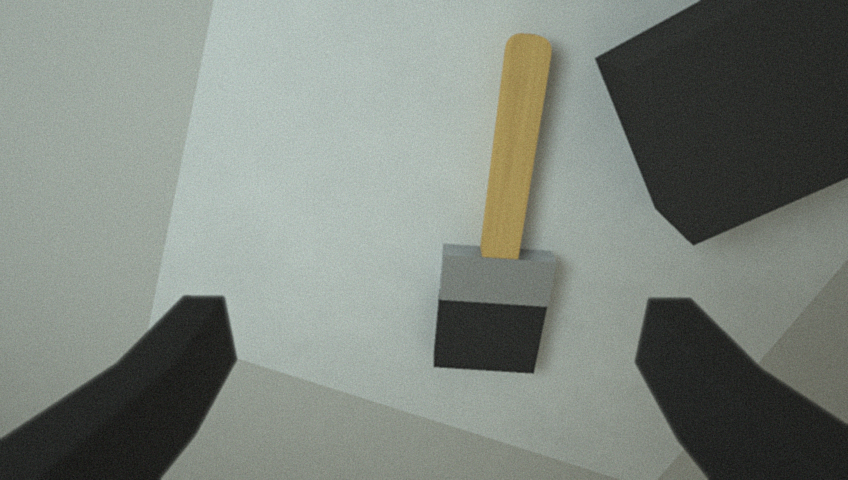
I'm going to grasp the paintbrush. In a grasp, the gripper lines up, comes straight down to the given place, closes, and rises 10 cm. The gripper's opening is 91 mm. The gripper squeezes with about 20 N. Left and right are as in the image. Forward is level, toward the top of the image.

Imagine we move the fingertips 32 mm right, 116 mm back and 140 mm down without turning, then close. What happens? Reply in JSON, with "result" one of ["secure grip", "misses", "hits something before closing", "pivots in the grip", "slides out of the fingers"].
{"result": "secure grip"}
